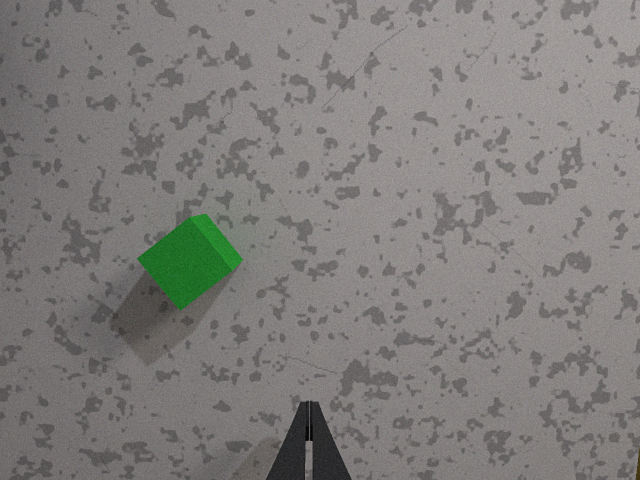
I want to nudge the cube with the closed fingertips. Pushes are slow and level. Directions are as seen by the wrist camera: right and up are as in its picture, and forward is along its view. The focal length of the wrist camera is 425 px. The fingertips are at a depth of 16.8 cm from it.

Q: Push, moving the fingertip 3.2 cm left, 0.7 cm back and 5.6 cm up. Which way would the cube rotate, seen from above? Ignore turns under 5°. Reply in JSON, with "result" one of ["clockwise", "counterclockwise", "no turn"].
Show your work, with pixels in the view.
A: The push goes from (309, 407) to (225, 265).
In the view, it goes mostly up.
The center of mass is at (194, 259). Projected to the push's height, it's at (188, 262).
The push's line passes right of the center of mass.
Pushing up, right of the center of mass, turns it counterclockwise.
Answer: {"result": "counterclockwise"}

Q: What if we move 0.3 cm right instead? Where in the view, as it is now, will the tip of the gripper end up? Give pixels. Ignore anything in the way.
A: (316, 407)

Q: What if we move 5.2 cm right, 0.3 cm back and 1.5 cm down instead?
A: (442, 450)
